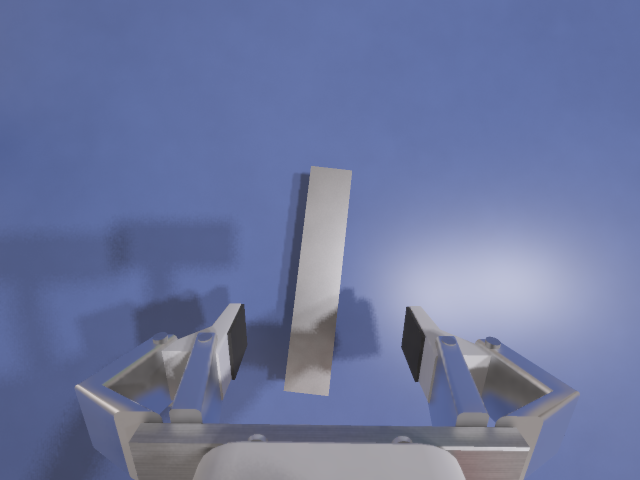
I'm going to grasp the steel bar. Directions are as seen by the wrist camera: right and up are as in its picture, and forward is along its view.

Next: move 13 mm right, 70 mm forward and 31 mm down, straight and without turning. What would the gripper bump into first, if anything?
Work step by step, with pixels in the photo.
Path of the gripper's tip: (324, 325) to (342, 341)
Height above the table: 51 mm to -22 mm
After 51 mm, a finger hits the table at (277, 351).
Answer: The table

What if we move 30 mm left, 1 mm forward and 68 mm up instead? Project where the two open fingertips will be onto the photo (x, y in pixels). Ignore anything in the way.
(177, 170) and (334, 173)

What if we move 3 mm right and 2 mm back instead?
(252, 326) and (412, 328)

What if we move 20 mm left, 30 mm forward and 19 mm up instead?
(222, 274) and (350, 276)

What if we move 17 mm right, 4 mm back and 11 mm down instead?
(283, 354) and (445, 356)
